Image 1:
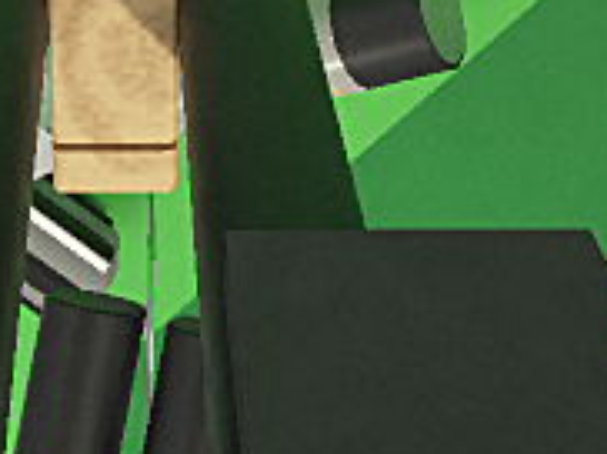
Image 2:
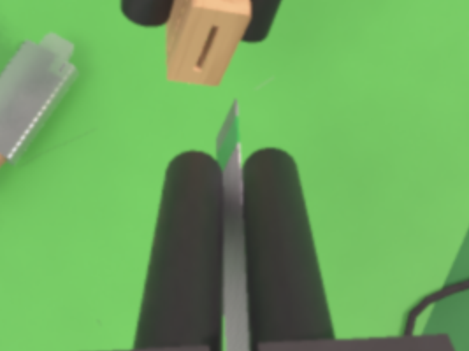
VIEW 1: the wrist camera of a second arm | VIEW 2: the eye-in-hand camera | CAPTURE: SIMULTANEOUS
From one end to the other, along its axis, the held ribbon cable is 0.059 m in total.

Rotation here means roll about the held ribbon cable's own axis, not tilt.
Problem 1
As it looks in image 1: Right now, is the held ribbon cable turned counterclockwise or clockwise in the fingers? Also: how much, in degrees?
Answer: 18° counterclockwise
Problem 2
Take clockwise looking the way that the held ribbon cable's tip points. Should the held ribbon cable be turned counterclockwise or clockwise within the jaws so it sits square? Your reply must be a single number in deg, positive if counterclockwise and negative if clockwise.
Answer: +18
